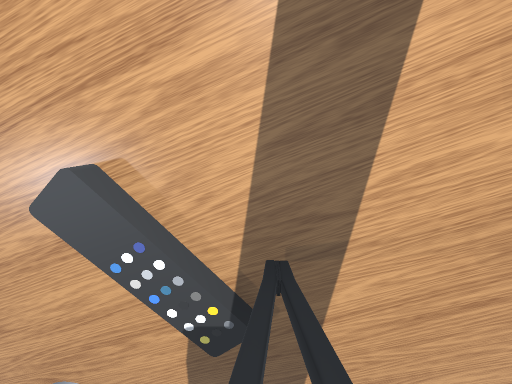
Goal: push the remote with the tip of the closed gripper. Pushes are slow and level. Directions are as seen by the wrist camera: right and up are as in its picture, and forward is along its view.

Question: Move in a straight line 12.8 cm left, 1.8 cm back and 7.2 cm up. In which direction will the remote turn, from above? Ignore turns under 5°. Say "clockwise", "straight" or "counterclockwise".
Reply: straight

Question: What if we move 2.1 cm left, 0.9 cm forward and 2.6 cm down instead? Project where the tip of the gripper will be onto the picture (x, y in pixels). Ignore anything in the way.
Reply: (244, 299)
